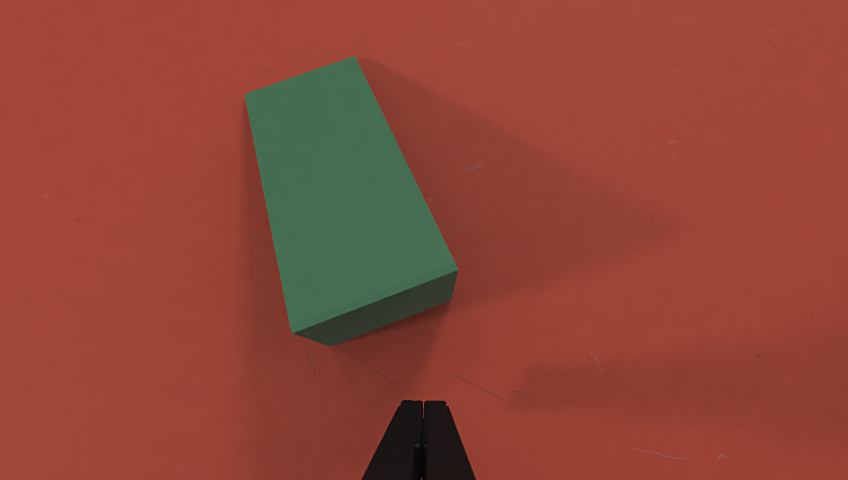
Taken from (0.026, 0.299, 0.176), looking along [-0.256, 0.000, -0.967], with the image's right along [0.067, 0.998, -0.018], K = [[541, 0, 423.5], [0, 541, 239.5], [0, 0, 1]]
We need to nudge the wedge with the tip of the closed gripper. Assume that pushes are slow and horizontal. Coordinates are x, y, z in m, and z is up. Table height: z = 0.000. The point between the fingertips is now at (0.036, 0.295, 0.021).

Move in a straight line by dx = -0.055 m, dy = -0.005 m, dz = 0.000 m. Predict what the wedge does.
It slides, and turns counterclockwise by about 10° (seen from above).

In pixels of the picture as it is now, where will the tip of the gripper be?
(392, 227)

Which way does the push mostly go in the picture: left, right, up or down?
up

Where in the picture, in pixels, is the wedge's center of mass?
(350, 215)

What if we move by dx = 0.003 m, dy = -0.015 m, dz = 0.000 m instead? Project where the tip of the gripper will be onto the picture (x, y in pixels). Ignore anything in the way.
(367, 436)

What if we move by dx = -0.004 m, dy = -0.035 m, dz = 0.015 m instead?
(280, 419)
